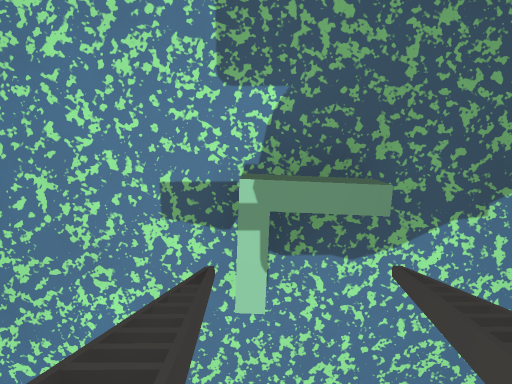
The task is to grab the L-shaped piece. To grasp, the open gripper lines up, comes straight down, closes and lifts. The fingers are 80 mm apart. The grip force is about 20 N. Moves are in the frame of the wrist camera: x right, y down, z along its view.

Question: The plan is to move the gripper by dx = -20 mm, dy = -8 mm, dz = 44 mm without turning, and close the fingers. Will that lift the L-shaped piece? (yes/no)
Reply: yes

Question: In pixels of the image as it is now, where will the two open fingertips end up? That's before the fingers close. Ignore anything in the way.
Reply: (191, 239) and (327, 239)

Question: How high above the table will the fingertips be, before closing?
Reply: 11 mm
